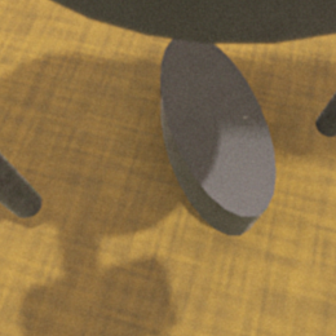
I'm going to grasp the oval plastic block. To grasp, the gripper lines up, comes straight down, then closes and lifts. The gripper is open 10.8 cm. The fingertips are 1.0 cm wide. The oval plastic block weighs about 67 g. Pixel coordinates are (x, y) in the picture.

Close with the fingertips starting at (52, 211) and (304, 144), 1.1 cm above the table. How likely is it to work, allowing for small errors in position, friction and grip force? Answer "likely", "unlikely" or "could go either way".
likely
